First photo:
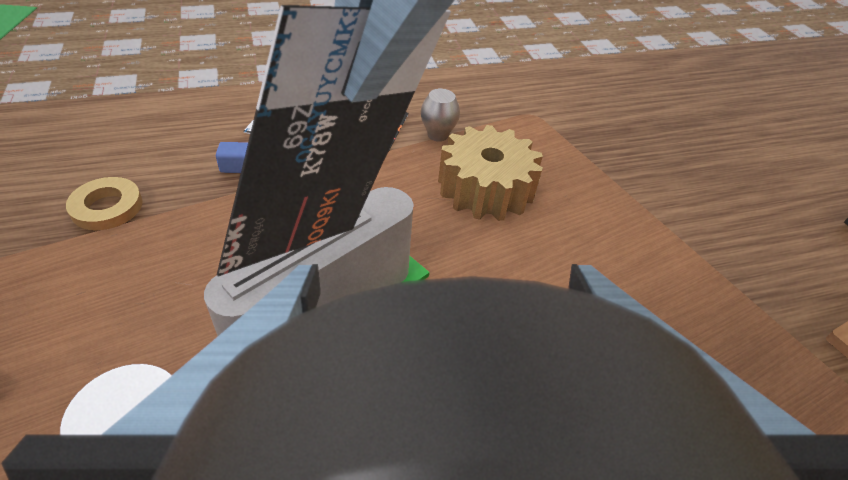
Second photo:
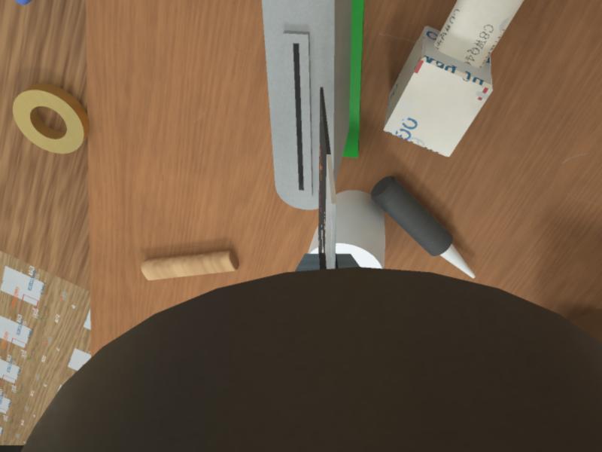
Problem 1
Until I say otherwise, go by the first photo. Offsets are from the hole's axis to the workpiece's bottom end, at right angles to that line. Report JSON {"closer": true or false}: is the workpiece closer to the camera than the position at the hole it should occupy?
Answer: {"closer": true}
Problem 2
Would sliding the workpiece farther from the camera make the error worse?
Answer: No
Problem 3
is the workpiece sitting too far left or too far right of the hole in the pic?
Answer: too far left
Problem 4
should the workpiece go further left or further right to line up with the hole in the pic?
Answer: further right
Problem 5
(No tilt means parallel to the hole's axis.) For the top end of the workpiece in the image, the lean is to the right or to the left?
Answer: right
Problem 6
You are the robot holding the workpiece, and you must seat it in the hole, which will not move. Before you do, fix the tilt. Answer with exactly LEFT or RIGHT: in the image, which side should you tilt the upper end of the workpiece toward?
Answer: LEFT
